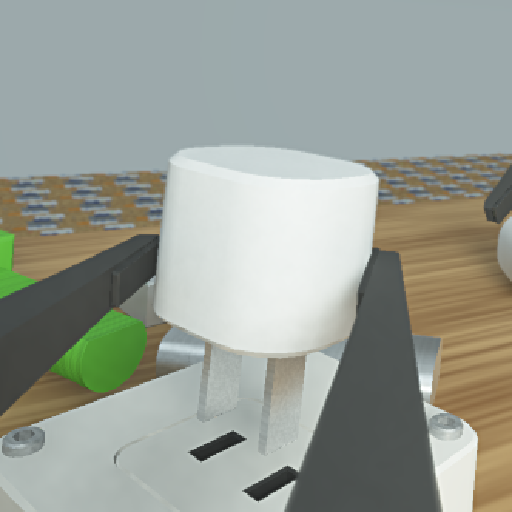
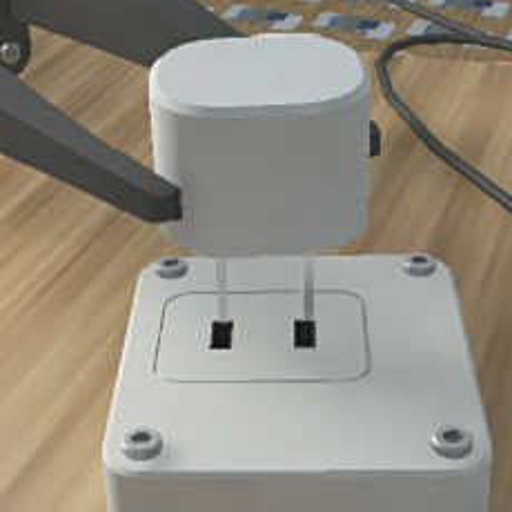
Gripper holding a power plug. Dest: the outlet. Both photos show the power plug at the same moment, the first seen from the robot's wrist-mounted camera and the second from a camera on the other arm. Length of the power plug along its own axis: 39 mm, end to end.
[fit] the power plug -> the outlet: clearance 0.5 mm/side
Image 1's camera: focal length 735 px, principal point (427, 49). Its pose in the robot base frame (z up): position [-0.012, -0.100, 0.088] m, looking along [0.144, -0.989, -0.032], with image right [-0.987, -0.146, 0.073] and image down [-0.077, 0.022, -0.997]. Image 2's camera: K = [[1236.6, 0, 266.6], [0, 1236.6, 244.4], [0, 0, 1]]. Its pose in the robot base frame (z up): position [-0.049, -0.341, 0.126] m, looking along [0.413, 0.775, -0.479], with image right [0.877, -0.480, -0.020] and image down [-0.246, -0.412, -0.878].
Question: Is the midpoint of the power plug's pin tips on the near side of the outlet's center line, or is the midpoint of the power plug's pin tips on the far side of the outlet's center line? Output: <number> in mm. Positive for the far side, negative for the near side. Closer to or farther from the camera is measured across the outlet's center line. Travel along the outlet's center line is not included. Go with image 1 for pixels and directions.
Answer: 0

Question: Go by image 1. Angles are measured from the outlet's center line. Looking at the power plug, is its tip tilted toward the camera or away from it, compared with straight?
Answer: toward

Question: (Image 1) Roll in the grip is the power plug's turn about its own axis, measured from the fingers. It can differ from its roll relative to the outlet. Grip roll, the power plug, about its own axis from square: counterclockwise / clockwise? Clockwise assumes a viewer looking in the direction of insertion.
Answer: Clockwise

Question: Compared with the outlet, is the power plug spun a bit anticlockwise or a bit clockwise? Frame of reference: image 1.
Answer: anticlockwise

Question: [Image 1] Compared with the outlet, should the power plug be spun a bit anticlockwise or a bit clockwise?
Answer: clockwise

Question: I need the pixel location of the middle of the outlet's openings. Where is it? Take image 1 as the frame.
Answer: (244, 463)

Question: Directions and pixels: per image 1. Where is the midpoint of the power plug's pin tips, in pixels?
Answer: (246, 430)

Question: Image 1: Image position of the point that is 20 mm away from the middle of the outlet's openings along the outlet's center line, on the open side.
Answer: (253, 327)

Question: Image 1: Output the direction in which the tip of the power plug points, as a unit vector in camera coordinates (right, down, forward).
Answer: [-0.11, 0.99, -0.01]

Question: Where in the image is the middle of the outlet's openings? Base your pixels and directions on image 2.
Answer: (263, 334)

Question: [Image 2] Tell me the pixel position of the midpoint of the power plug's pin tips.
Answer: (265, 309)

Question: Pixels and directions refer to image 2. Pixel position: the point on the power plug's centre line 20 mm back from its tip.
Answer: (262, 194)

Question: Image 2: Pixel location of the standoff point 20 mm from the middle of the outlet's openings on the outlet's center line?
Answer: (260, 218)

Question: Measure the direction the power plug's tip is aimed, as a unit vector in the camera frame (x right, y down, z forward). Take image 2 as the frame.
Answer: [0.02, 0.85, 0.53]

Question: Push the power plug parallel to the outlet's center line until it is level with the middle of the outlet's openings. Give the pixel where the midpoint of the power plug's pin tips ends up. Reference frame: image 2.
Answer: (265, 335)

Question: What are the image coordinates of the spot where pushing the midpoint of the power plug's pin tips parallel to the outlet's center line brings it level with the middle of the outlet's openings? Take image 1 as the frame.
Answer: (244, 461)
